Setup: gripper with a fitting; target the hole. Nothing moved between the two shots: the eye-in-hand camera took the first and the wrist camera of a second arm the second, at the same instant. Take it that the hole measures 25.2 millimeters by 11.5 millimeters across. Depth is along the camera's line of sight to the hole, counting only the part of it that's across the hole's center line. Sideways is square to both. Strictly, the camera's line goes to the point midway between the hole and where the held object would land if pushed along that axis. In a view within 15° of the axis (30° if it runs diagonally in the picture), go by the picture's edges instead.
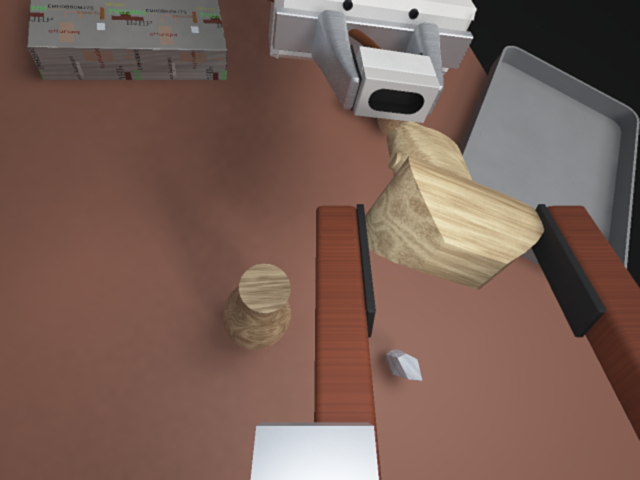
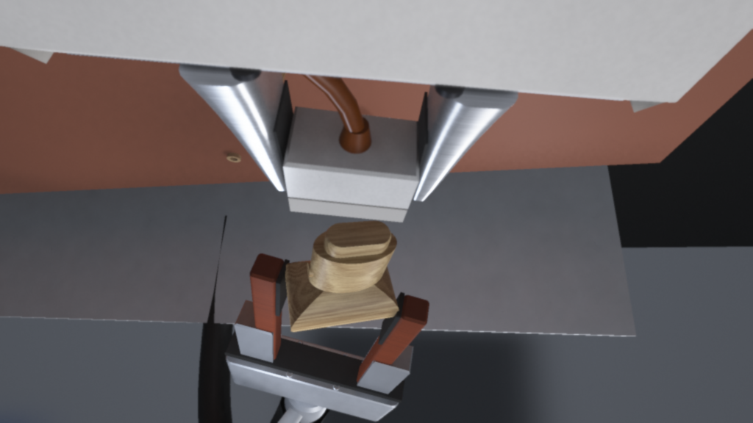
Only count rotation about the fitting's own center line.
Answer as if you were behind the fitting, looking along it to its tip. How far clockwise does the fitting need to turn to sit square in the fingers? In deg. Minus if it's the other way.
-25
